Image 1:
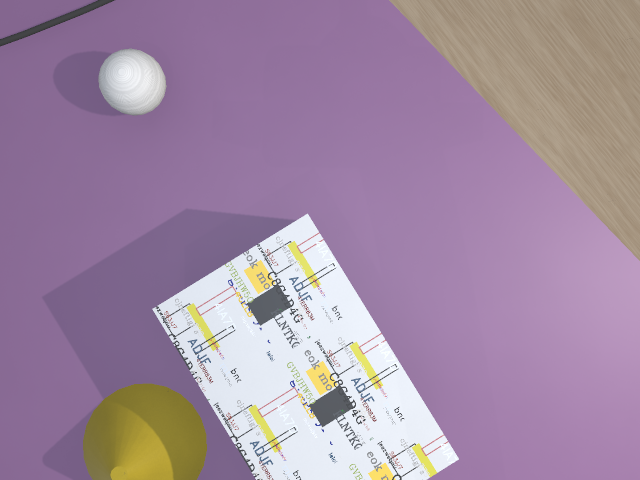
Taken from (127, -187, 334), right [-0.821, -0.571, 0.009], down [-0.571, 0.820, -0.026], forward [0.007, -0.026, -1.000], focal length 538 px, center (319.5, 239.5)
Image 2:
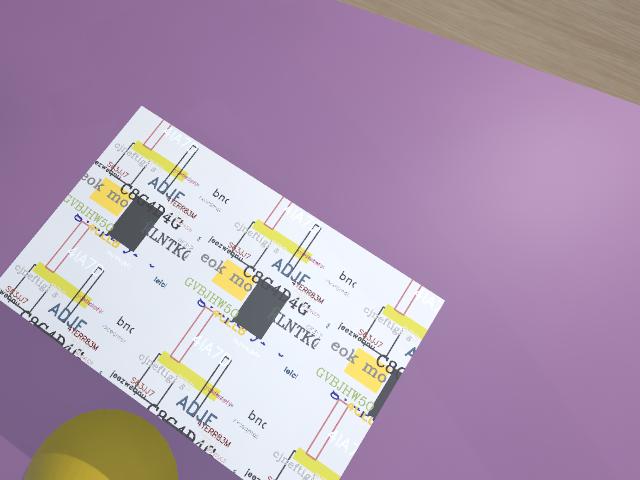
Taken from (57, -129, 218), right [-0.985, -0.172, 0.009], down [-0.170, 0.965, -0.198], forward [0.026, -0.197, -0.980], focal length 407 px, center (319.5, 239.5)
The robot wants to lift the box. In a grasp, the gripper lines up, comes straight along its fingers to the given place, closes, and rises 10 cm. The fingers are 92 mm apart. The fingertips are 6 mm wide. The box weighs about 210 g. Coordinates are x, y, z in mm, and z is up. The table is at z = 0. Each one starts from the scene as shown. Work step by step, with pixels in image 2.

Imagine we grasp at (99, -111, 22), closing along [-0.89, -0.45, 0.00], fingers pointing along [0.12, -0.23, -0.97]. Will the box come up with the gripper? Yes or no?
Open fingertips: (123, 374) and (315, 315)
Their height above the table: 22 mm
Way in: a finger hits the box at (333, 352).
Answer: No

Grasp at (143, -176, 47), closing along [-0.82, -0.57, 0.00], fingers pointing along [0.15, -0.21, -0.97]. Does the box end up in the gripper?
Open fingertips: (39, 221) and (237, 139)
Their height above the table: 47 mm
Way in: clear.
The fingers overlap it by 20 mm from their tips.
They meet a corner or a slope.
That's too steep for friction to hold.
Answer: No.
